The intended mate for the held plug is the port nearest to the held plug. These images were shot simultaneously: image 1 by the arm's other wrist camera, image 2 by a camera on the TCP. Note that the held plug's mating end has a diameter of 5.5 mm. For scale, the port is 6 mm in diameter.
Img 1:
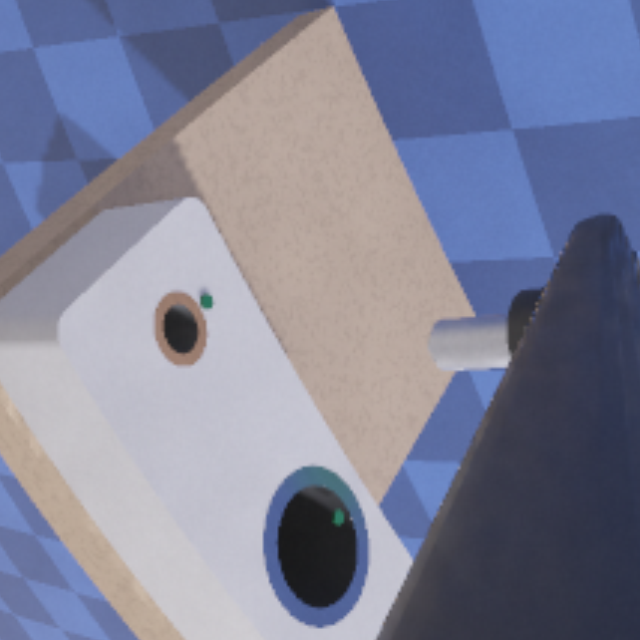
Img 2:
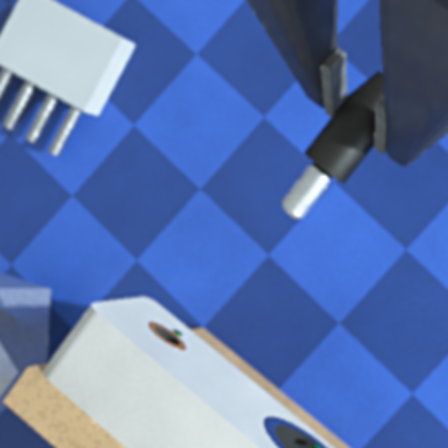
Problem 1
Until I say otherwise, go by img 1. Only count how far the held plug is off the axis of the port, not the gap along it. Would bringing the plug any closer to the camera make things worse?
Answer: No
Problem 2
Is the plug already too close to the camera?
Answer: No
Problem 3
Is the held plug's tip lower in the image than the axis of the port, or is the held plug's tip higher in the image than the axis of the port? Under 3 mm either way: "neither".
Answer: Lower
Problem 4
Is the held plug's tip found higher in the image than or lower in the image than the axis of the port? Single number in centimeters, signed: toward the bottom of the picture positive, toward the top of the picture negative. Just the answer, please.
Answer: 0.4
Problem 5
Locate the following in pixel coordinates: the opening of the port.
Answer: [180, 329]
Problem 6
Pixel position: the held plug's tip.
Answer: [437, 345]
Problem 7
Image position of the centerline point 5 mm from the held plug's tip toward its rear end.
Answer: [479, 342]
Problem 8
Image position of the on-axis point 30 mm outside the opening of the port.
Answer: [384, 312]
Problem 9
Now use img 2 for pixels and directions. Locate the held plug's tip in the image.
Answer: [289, 212]
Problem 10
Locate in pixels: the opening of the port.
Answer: [167, 336]
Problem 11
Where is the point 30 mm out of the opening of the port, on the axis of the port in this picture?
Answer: [257, 213]
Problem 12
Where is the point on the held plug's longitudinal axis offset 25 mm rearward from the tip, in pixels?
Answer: [368, 110]
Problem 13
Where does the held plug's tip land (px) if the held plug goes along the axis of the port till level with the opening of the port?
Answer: [187, 351]
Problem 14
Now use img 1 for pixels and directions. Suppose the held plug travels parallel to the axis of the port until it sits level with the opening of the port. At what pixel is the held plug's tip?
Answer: [202, 361]
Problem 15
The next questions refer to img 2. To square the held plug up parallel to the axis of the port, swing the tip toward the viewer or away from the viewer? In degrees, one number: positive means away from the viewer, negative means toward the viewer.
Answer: -1
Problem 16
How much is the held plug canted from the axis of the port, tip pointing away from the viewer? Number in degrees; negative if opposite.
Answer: 1
